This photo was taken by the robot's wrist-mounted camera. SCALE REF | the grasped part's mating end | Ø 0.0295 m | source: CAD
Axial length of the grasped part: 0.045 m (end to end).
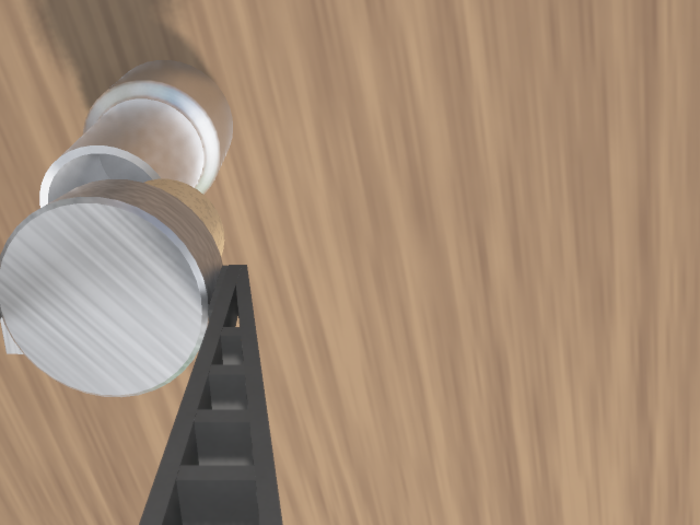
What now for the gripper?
Tilt the grasped part's back end 4° right and 8° down in the image, pivoting on its tip. Shift the grasped part 18.2 mm left and 1.7 mm up in the image. Then guide it straight in.
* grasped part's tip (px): (168, 234)
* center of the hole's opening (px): (107, 209)
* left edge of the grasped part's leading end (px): (112, 233)
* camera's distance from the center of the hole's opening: 20.6 cm
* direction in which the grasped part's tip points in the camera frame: [0.06, -0.33, 0.94]
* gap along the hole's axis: 12.0 mm
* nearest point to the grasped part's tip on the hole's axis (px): (93, 228)
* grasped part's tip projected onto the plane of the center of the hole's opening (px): (178, 215)
